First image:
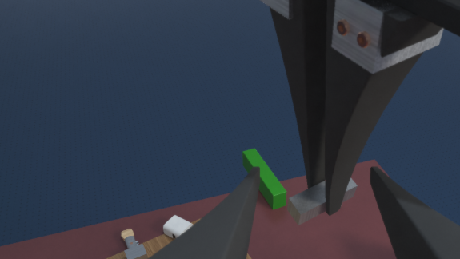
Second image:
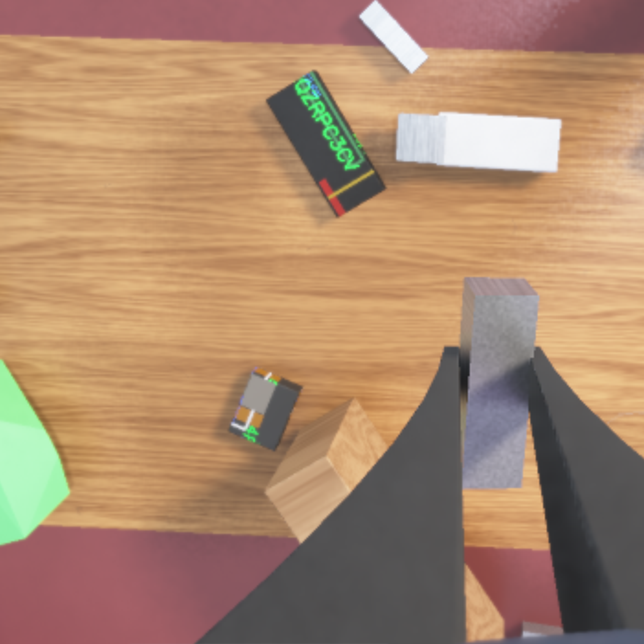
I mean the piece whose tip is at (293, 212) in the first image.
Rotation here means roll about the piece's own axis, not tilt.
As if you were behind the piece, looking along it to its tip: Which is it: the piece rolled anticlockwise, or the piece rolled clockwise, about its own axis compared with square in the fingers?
Anticlockwise
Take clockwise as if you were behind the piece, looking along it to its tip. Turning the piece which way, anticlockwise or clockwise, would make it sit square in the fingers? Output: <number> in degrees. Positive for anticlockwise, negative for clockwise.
-9
